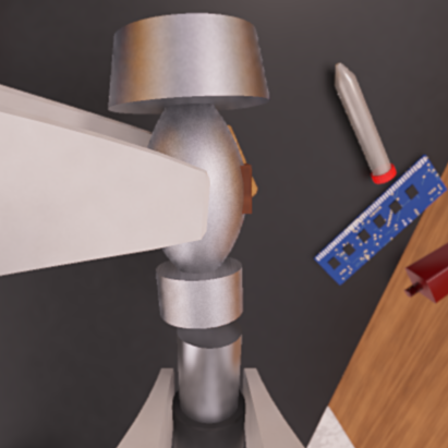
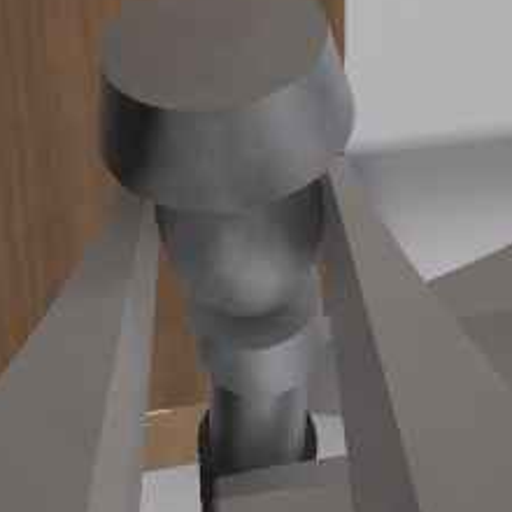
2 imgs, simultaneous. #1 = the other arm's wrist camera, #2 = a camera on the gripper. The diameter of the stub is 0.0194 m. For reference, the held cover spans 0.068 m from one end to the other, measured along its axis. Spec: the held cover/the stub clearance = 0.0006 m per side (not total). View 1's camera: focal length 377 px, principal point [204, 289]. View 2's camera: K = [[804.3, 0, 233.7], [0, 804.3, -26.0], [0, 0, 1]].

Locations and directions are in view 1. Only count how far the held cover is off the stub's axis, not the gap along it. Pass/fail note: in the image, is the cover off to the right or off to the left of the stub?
Off to the left

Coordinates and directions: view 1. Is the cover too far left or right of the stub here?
left

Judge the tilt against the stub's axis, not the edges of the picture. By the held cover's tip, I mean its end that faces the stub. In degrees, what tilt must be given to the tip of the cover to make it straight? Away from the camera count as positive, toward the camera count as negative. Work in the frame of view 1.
+6°

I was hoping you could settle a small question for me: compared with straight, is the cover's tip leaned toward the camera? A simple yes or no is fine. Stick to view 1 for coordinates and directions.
Yes

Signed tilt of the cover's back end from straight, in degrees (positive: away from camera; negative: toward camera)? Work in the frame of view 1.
+6°

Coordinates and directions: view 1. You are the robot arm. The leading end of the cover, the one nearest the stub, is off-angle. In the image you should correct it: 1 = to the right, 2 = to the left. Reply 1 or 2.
2
